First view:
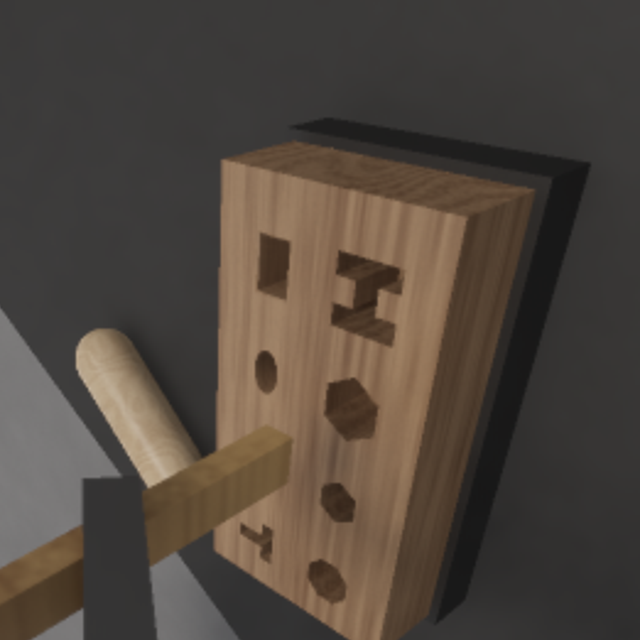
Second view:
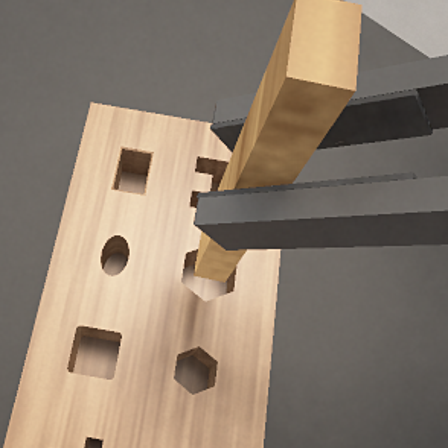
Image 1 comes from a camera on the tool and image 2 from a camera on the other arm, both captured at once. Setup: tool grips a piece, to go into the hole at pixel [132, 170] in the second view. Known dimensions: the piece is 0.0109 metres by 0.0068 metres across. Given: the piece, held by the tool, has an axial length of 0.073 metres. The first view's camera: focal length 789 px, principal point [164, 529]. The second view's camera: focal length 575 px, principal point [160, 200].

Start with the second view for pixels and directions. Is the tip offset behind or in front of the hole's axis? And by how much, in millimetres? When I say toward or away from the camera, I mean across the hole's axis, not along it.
26.8 mm in front

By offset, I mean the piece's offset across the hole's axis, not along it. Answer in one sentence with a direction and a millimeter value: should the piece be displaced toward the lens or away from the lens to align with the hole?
It should be displaced 26.8 mm away from the lens.

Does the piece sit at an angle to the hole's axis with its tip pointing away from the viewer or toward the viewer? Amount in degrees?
0.0°
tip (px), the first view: [277, 454]
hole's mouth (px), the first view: [272, 267]
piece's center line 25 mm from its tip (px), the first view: [187, 505]
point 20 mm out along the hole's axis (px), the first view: [203, 293]
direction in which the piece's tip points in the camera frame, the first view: [0.74, -0.43, 0.52]
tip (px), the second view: [213, 255]
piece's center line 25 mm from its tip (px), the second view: [235, 213]
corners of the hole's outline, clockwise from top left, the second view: [121, 147], [152, 153], [144, 193], [112, 188]
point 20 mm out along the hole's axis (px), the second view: [133, 133]
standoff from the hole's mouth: 20.8 mm
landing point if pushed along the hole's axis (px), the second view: [201, 280]
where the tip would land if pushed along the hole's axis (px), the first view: [342, 417]

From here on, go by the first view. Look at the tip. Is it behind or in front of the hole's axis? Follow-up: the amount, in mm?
2.1 mm in front

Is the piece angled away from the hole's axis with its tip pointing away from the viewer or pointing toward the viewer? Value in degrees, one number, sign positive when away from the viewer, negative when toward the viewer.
+0.8

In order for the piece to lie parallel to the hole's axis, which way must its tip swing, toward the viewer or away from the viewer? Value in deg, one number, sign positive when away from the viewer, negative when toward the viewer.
-0.8
